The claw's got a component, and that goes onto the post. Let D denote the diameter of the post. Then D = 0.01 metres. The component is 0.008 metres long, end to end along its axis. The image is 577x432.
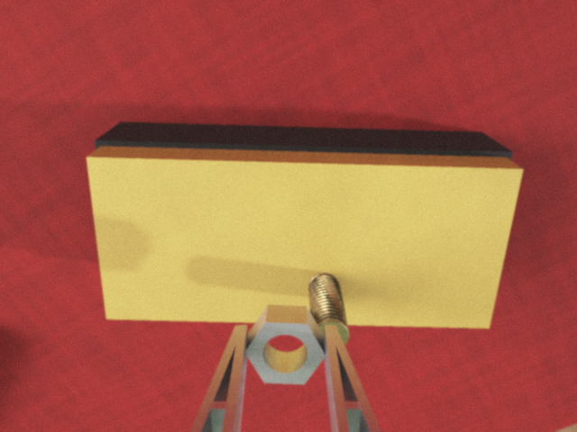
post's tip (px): (330,336)
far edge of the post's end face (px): (331,351)
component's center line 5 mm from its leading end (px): (285,345)
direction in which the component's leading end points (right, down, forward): [0.03, -0.32, 0.95]
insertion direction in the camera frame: [0.00, -0.38, 0.92]
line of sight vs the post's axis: 36°
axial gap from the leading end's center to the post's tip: 7.1 mm
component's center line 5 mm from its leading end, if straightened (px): (286,346)
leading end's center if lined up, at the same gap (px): (333,353)
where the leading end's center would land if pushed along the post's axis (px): (286,317)

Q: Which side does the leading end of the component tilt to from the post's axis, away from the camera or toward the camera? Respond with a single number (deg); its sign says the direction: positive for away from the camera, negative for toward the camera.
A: +4

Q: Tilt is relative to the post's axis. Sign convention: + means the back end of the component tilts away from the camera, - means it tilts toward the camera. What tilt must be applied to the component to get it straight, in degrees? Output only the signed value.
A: +4

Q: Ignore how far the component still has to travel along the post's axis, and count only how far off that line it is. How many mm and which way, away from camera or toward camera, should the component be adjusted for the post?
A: 6.7 mm away from the camera.

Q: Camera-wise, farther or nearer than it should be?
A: Nearer
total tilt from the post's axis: 4°
